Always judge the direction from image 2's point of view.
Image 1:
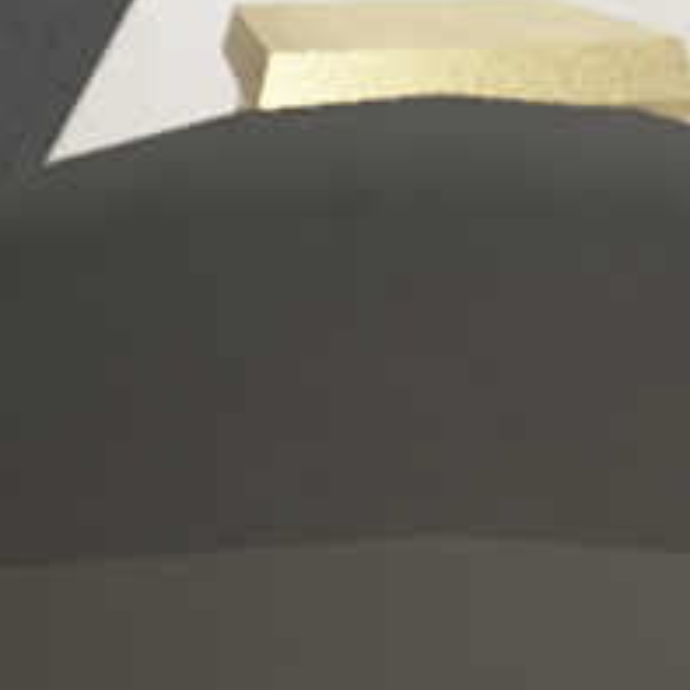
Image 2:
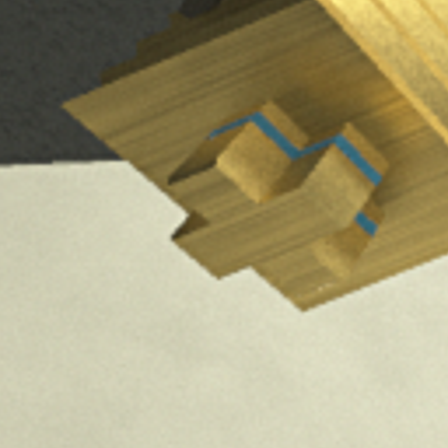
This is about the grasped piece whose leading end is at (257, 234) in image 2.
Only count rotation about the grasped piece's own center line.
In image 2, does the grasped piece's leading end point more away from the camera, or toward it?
Toward

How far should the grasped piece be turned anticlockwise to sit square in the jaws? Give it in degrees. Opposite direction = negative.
15.1

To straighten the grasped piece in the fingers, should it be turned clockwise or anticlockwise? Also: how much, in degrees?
Anticlockwise, 15.1°
